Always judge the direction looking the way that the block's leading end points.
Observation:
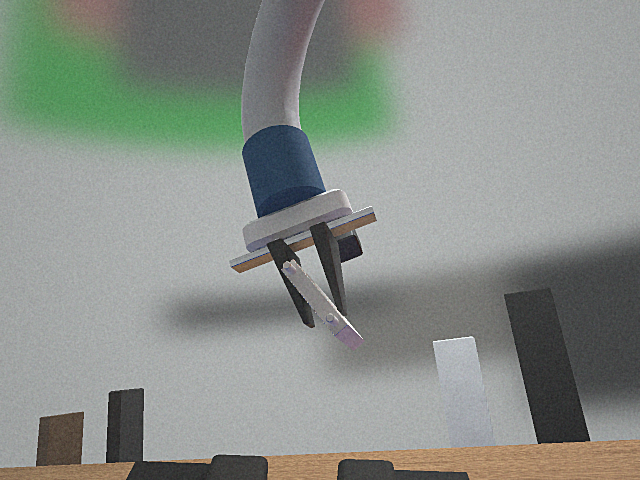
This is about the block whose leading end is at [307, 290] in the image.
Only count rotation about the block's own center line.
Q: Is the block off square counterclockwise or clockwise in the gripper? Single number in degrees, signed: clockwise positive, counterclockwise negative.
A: 22
